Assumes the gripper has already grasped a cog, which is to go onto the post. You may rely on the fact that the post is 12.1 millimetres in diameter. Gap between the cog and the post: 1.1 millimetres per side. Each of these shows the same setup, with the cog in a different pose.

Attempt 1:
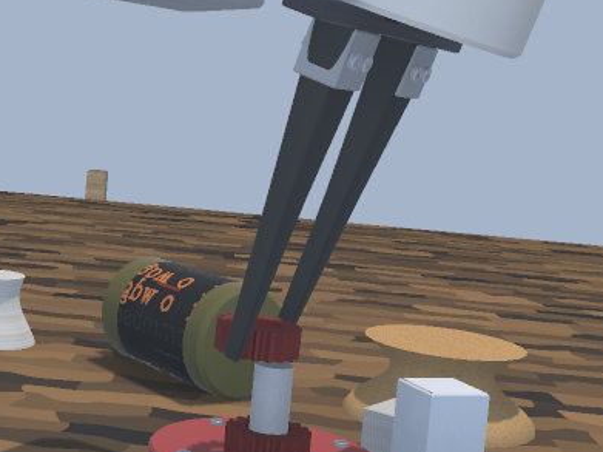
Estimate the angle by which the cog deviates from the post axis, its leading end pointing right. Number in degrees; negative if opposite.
-2
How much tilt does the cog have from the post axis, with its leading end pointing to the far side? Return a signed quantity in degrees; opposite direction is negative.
1
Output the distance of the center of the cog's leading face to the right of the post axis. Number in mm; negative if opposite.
-6.0
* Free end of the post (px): (274, 364)

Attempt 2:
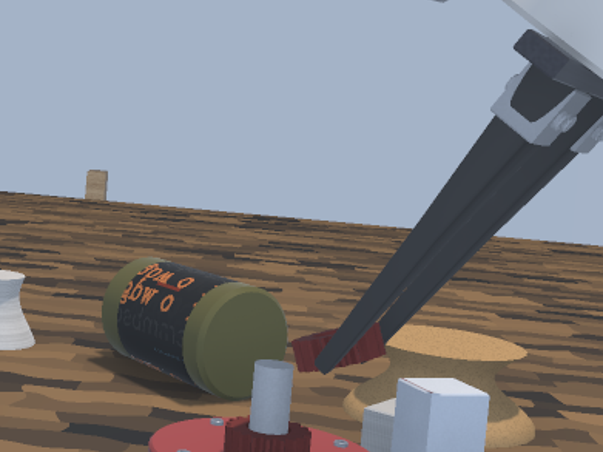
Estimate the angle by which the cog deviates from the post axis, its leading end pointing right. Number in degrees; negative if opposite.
19
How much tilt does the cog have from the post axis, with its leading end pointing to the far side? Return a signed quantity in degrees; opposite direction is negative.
-6
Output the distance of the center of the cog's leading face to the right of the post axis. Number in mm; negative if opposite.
20.3
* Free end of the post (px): (274, 364)
